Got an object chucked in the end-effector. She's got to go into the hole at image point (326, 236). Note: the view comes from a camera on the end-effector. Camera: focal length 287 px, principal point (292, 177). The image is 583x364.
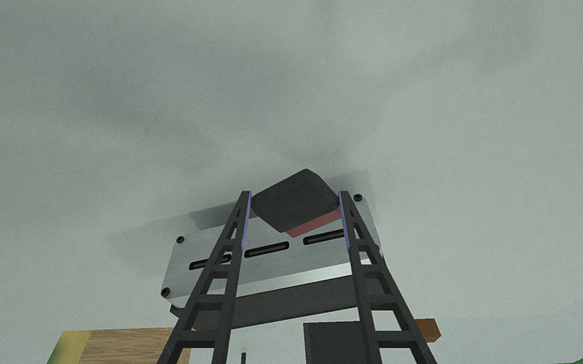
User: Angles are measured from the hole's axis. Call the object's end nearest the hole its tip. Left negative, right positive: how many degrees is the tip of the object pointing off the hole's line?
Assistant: 19°
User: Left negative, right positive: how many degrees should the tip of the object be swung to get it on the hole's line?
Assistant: -19°
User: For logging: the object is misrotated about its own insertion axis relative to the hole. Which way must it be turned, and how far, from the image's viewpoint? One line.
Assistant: counterclockwise 3 degrees
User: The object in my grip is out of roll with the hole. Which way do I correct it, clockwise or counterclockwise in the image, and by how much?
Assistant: Counterclockwise, by 3°.
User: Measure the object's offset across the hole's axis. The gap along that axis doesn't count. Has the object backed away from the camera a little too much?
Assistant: No
